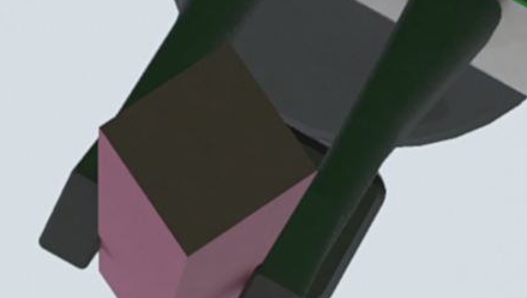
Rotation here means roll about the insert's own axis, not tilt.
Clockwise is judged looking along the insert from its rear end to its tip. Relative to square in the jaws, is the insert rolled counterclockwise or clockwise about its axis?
counterclockwise
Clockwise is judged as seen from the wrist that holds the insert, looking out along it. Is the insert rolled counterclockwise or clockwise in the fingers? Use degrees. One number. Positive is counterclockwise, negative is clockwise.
26.9
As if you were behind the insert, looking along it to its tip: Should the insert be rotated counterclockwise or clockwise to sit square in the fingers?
clockwise
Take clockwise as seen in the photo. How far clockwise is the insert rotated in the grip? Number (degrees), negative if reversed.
26.9
